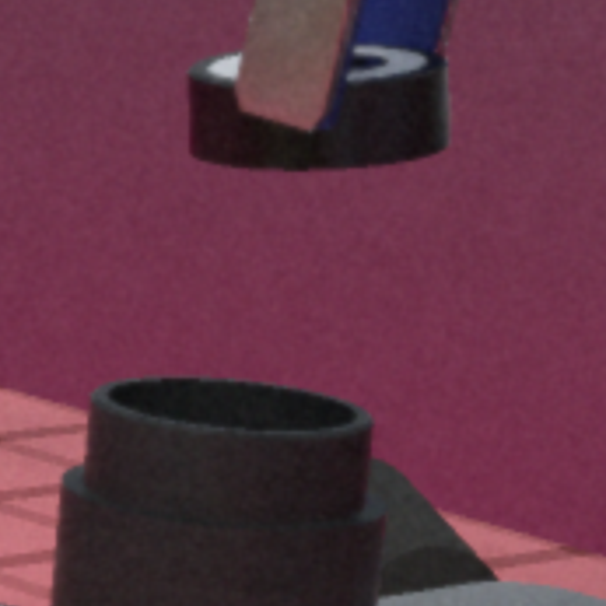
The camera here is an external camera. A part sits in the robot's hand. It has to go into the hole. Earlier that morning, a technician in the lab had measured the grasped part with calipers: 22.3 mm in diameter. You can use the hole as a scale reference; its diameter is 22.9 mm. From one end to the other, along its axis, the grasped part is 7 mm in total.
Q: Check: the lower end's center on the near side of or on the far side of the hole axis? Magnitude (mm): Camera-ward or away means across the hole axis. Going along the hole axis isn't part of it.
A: near side, 18.5 mm

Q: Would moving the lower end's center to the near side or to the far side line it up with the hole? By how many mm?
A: far side, 18.5 mm

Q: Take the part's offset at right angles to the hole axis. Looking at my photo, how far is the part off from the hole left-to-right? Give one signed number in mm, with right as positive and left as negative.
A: +5.5 mm

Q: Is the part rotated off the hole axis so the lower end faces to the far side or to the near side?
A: far side

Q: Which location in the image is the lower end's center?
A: (319, 147)

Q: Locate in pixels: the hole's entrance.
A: (232, 404)

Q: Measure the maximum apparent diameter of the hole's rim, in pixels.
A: 250 px

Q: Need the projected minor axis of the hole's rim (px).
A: 47 px

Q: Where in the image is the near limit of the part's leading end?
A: (318, 170)

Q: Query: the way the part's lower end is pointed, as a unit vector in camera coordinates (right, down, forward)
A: [0.04, 0.95, 0.29]

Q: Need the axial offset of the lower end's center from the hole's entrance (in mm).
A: 26.6 mm

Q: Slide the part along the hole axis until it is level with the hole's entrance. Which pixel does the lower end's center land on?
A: (289, 450)

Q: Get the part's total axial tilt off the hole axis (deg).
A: 7.4 degrees
